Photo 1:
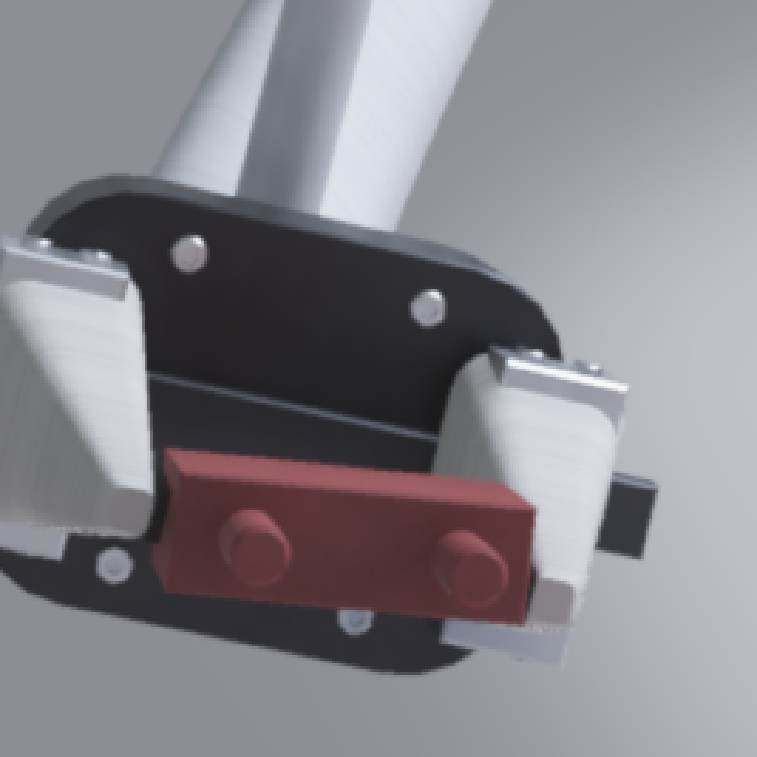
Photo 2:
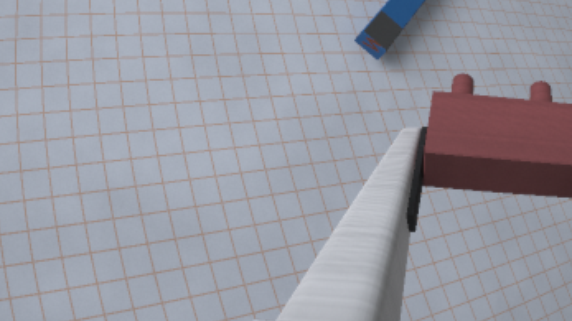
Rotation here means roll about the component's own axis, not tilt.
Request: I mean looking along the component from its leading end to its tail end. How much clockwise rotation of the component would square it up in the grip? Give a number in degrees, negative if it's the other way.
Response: 6
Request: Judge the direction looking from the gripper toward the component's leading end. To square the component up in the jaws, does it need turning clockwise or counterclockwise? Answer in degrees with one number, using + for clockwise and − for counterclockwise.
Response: -6
